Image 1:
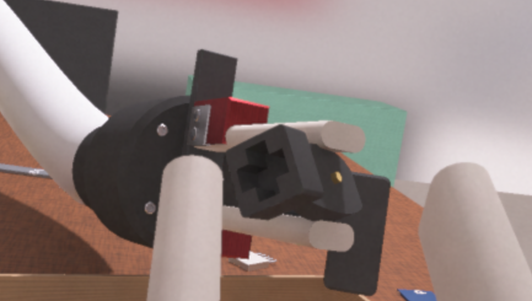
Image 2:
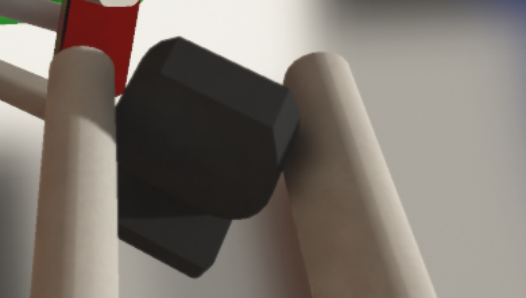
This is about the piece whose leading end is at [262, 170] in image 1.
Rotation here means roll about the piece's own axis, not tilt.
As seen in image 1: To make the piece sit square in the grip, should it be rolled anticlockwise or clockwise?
clockwise
